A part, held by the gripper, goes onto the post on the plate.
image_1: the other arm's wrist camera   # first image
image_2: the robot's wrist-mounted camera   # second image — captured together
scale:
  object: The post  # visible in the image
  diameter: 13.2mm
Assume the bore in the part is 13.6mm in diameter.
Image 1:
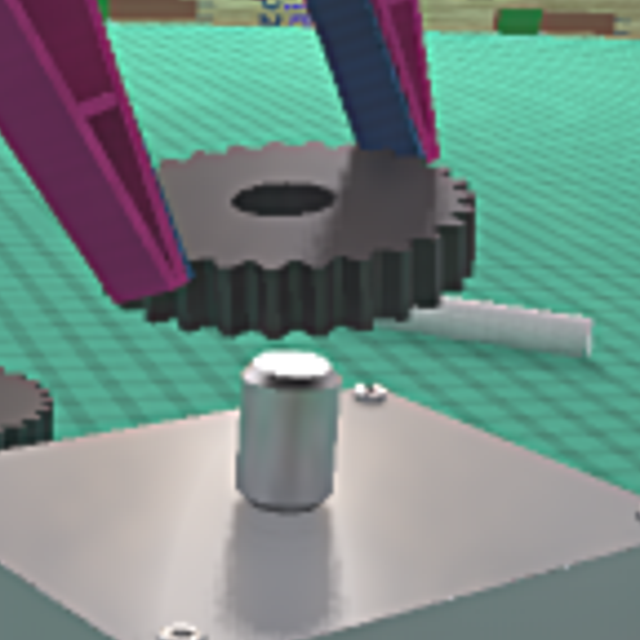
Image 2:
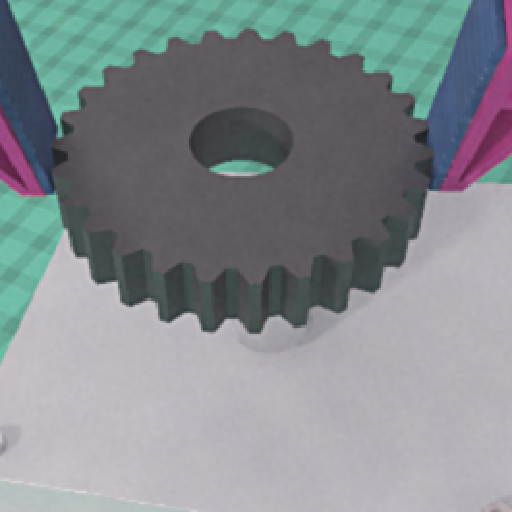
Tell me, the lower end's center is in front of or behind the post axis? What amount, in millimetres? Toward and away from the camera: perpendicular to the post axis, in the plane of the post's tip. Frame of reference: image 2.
in front, 2 mm
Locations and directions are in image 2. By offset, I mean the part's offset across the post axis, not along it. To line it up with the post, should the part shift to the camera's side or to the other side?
the other side
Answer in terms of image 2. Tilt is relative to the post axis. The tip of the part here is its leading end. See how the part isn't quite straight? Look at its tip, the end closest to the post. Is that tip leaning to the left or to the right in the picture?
Left
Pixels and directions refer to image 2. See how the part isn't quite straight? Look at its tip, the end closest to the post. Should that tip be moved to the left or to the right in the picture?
Right
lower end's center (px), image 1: (286, 265)
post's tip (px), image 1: (292, 363)
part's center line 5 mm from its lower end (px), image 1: (285, 229)
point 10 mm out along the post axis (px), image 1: (297, 290)
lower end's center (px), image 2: (241, 193)
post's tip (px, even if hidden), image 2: (255, 248)
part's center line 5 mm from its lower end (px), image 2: (241, 165)
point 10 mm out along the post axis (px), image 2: (244, 199)
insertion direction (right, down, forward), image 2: [0.19, 0.58, 0.79]
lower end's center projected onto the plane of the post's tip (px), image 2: (256, 258)
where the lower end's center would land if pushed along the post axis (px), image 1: (279, 360)
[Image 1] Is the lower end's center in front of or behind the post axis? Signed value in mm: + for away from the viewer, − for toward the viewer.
+1
